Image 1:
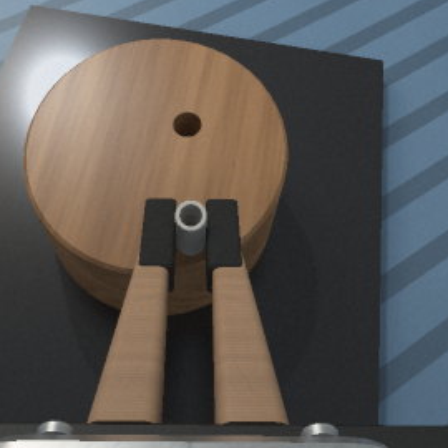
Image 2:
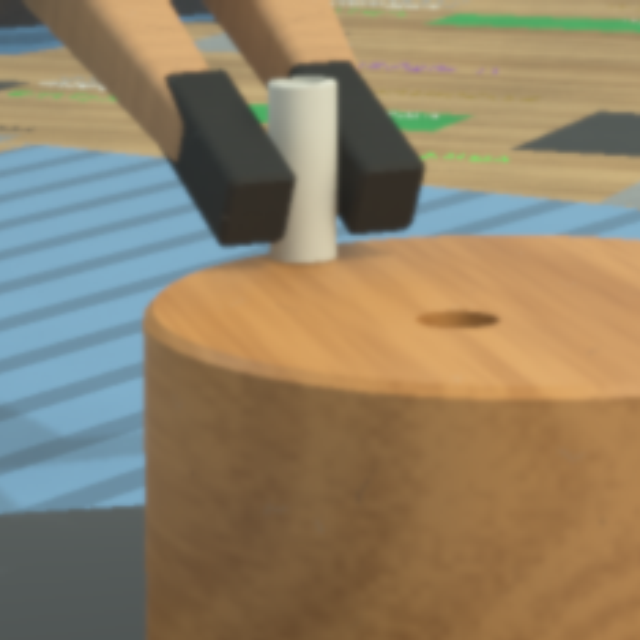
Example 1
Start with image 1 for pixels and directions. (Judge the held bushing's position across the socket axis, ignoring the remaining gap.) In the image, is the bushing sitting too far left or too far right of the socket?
Right

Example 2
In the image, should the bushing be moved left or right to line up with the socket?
Left

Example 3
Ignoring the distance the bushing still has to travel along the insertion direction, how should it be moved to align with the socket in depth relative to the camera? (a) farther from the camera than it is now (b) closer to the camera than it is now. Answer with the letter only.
a

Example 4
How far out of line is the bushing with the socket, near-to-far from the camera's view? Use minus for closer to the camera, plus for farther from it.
-29 mm
